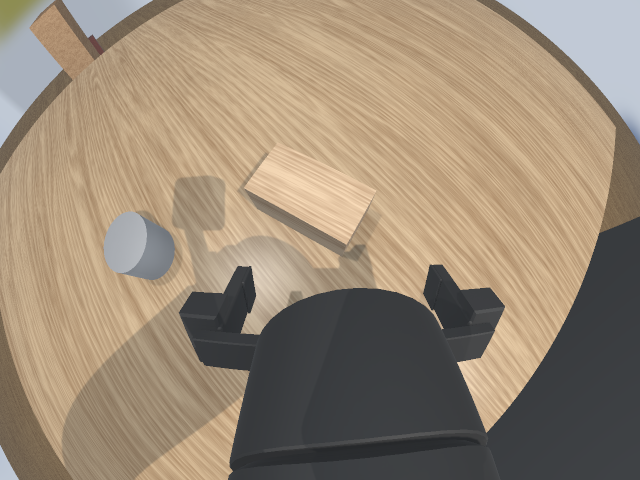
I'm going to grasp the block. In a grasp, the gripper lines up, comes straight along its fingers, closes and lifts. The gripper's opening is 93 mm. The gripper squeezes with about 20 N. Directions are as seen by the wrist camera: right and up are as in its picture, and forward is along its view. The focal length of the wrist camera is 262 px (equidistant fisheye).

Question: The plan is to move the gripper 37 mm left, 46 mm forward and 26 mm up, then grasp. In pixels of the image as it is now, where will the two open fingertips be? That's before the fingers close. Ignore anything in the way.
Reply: (220, 233) and (350, 232)

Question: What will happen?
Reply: A finger hits the block on the way in.
